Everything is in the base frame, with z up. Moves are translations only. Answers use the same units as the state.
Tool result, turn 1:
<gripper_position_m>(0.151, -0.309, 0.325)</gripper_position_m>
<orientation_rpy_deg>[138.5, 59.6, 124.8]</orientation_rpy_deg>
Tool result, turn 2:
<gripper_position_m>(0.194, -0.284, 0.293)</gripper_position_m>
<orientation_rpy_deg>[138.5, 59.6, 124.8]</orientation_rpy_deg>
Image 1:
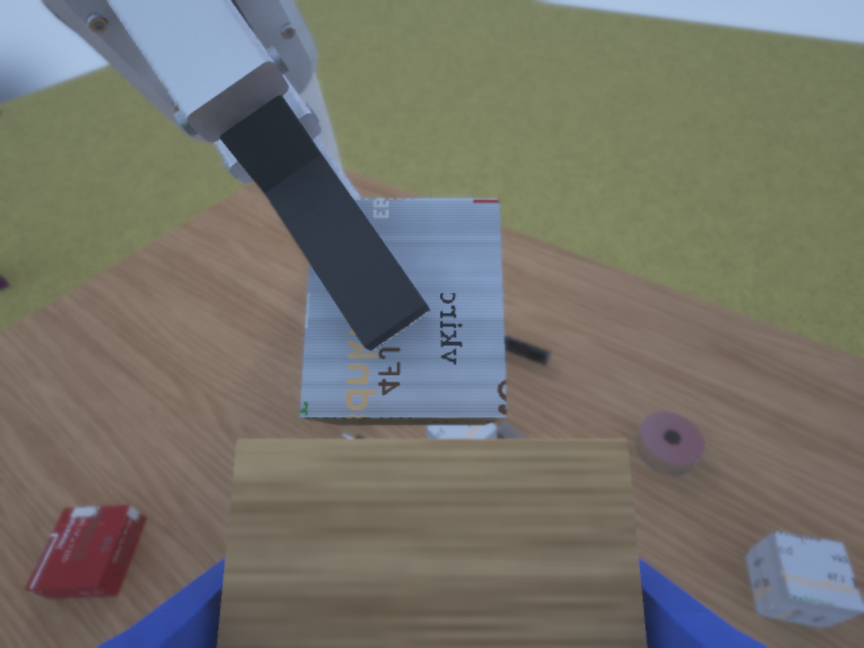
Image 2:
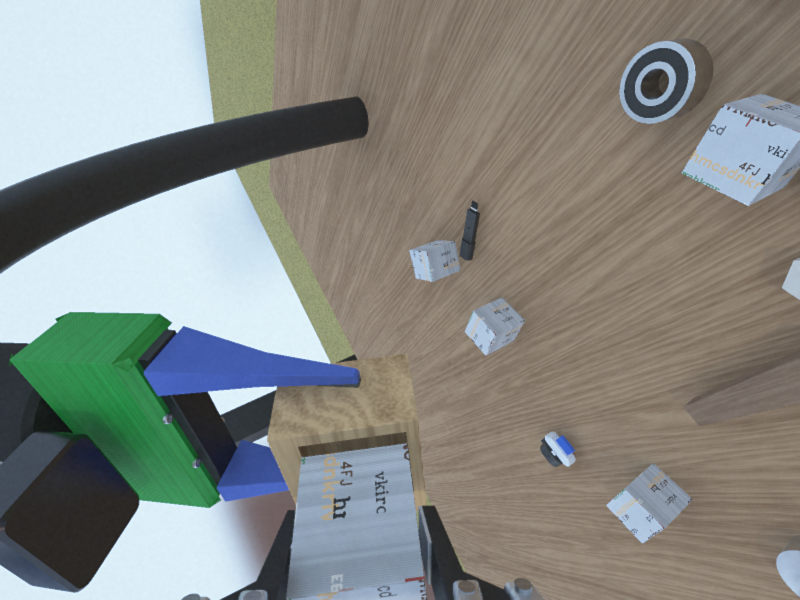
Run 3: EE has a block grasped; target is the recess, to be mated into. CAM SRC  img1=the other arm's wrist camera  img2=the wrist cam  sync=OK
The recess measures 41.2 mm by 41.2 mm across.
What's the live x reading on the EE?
0.194
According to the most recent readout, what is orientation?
[138.5, 59.6, 124.8]
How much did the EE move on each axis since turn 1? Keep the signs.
(0.043, 0.025, -0.032)
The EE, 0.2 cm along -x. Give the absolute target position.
(0.192, -0.284, 0.293)
